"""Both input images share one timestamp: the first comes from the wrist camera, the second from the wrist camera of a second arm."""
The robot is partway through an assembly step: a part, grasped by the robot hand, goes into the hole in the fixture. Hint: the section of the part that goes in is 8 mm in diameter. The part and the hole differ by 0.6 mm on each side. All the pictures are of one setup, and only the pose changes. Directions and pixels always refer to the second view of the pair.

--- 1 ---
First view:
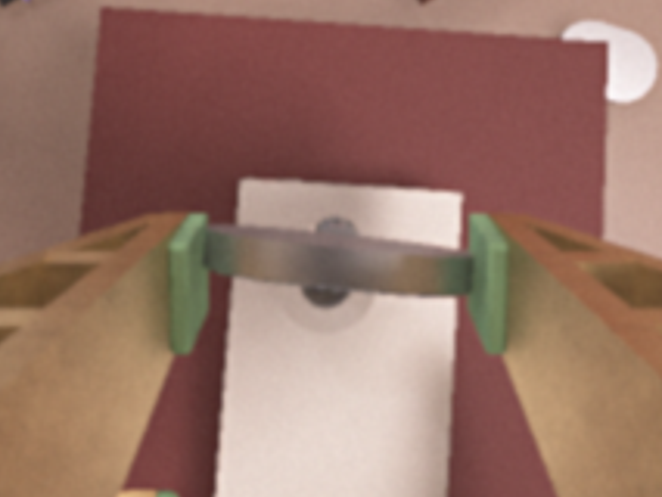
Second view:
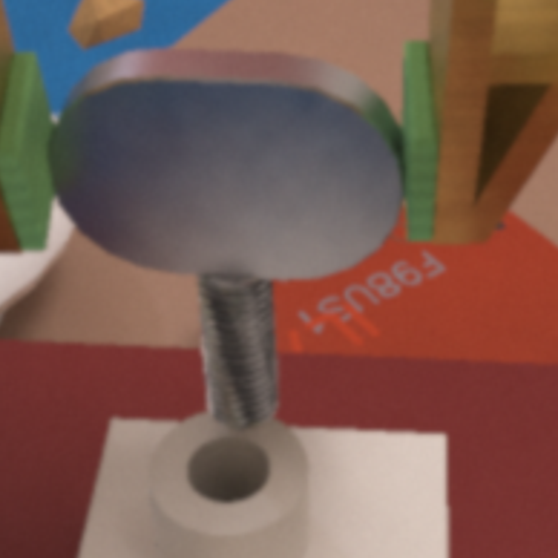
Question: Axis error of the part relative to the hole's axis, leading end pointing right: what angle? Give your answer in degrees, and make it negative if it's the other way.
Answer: 1

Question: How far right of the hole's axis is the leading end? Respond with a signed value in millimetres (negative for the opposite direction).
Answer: 2

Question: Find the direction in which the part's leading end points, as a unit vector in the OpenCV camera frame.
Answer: [0.03, 0.79, 0.61]

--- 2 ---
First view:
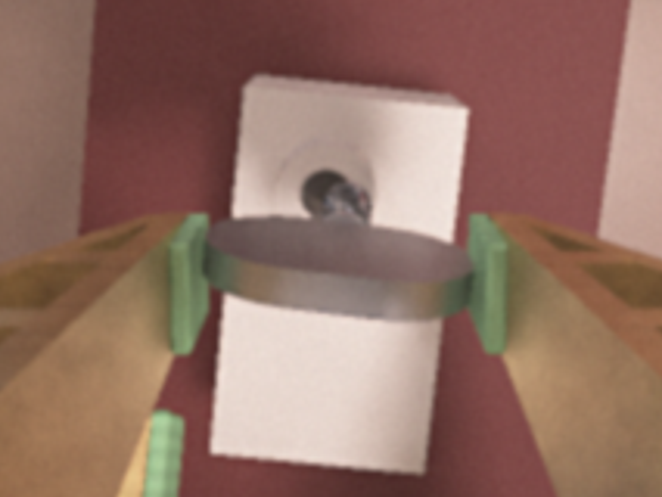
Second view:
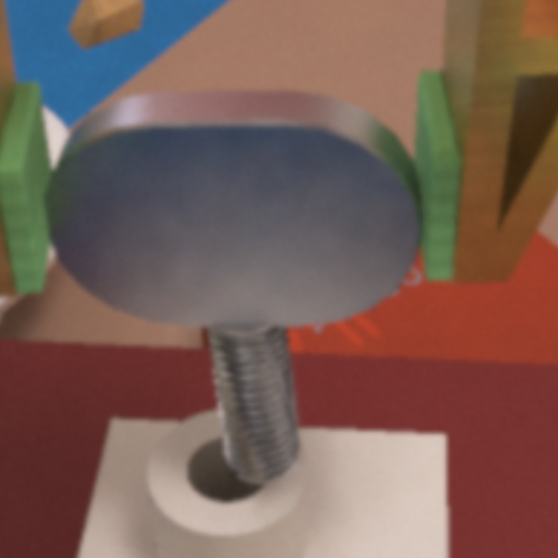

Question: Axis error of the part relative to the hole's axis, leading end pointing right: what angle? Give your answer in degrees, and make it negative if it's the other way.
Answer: 3

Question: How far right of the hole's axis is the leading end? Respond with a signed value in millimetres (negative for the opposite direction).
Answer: 4

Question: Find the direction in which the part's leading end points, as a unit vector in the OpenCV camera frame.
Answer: [0.07, 0.80, 0.60]

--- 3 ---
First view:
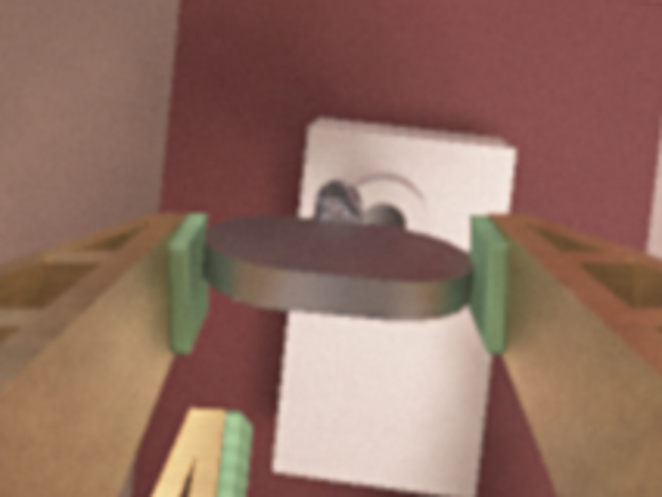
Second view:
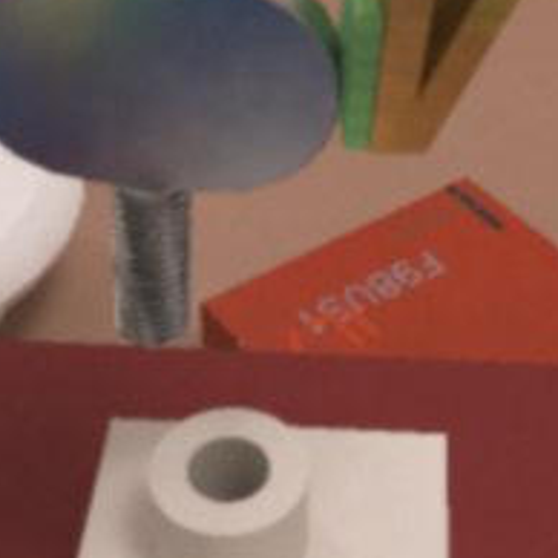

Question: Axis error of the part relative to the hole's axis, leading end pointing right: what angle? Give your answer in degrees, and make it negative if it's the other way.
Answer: -4

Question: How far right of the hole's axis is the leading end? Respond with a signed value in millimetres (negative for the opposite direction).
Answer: -7

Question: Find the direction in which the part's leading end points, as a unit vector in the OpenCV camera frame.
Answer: [-0.06, 0.75, 0.66]
